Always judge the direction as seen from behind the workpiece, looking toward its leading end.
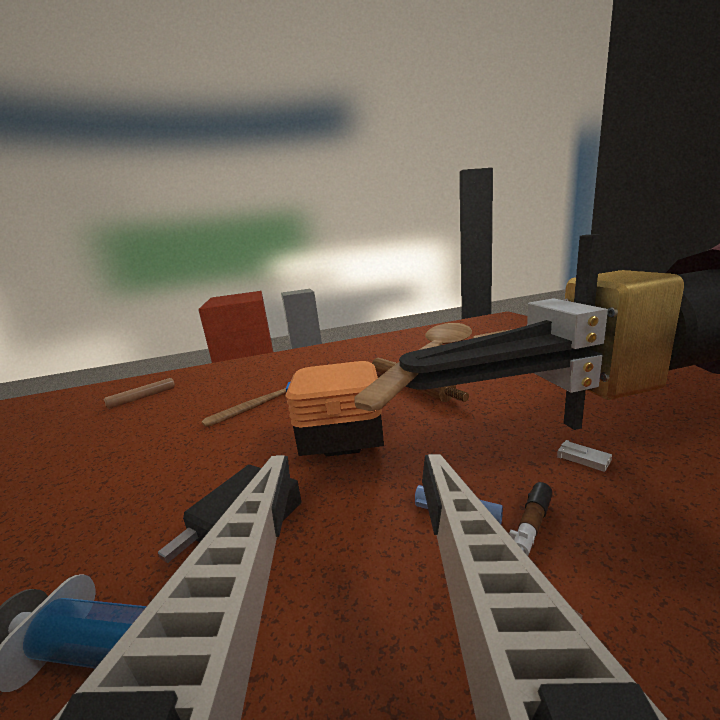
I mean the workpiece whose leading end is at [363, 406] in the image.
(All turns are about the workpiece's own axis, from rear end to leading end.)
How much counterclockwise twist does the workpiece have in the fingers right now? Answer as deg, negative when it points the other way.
+4

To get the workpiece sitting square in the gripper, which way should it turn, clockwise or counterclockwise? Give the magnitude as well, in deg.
4 degrees clockwise
